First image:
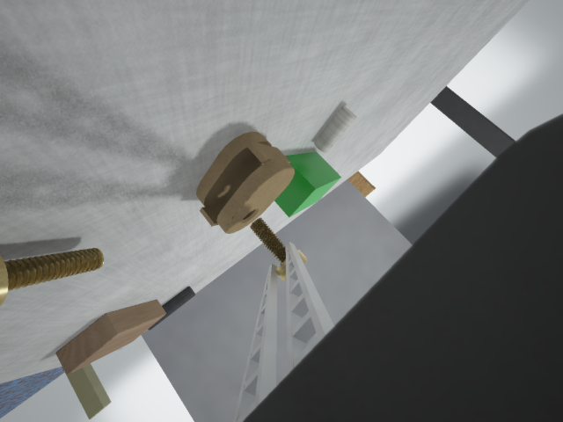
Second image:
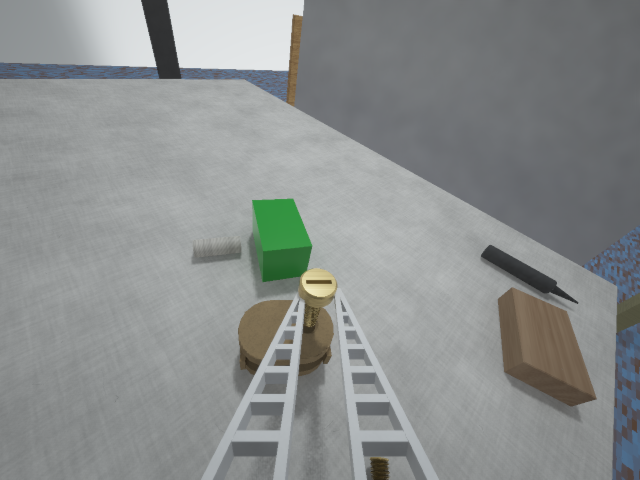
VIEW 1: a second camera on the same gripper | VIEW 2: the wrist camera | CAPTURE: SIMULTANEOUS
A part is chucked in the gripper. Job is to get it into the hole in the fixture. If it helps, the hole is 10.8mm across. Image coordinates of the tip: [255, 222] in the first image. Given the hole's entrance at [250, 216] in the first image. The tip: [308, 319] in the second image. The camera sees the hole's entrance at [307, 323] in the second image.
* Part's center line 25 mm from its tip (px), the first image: [281, 253]
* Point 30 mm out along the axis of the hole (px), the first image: [281, 253]
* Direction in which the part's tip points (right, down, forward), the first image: [-0.65, -0.74, 0.19]
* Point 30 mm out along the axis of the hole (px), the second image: [315, 296]
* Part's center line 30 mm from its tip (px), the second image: [316, 290]
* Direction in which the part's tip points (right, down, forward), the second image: [-0.17, 0.71, 0.68]
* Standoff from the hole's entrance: 5.2 mm
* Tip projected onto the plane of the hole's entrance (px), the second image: [307, 323]
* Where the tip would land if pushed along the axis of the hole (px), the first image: [250, 216]
